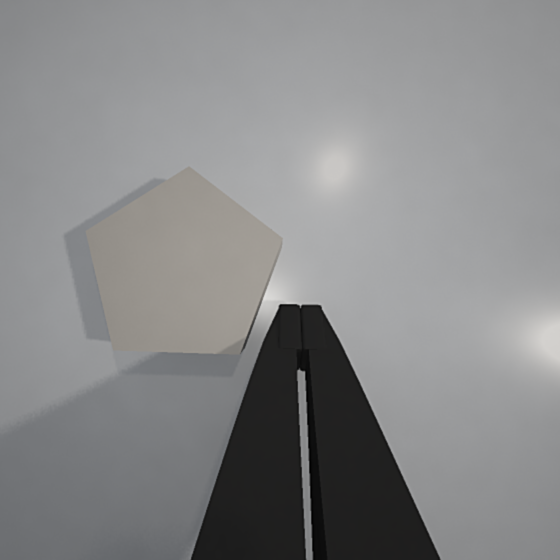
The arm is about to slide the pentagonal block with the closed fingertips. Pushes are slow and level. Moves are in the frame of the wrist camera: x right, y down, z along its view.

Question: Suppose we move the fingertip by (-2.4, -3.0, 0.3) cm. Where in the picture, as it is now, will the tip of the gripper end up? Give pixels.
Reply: (246, 248)

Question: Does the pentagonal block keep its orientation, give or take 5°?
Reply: No

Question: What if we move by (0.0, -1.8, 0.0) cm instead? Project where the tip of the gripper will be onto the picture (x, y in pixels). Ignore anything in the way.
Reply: (298, 275)
